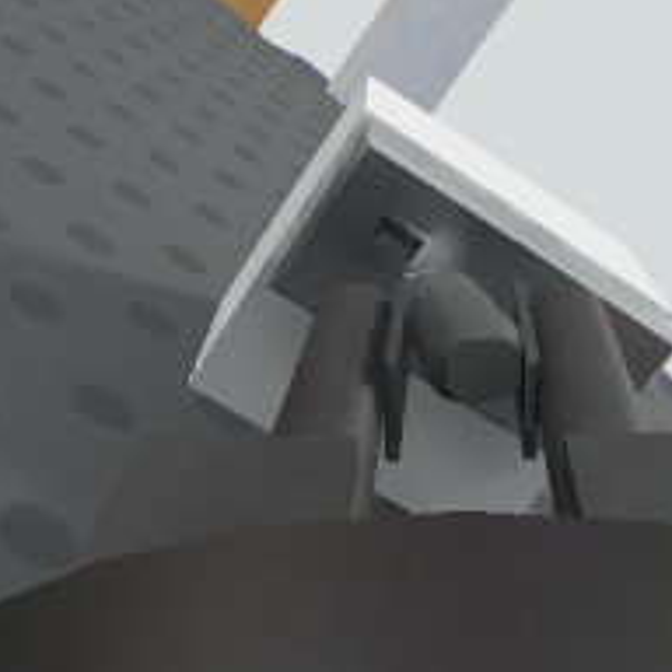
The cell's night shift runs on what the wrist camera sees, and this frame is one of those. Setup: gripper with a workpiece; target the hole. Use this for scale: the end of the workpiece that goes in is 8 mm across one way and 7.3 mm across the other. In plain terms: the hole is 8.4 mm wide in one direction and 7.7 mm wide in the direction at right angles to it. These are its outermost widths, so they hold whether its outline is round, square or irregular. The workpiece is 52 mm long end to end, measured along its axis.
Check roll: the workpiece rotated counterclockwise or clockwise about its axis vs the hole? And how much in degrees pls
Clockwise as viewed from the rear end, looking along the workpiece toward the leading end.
34.9 degrees counterclockwise

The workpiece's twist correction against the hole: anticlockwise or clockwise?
The twist correction is clockwise.

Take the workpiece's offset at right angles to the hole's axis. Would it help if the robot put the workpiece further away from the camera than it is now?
No

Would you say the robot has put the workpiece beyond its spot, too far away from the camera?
Yes

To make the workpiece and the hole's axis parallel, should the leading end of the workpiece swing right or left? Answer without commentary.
right

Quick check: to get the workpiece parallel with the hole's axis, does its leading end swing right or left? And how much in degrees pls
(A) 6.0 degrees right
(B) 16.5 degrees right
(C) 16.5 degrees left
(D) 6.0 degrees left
A

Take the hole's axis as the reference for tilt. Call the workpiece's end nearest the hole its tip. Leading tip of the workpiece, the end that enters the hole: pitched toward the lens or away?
Away

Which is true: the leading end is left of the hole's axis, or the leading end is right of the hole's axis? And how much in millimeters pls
5.2 mm right
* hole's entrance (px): (392, 246)
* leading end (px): (427, 291)
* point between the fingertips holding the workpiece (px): (460, 324)
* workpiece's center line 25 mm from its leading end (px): (450, 323)
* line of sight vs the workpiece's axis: 13.6 degrees
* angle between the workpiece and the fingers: 11.8 degrees
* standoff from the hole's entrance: 2.5 mm
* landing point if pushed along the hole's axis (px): (426, 287)
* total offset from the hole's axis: 9.6 mm
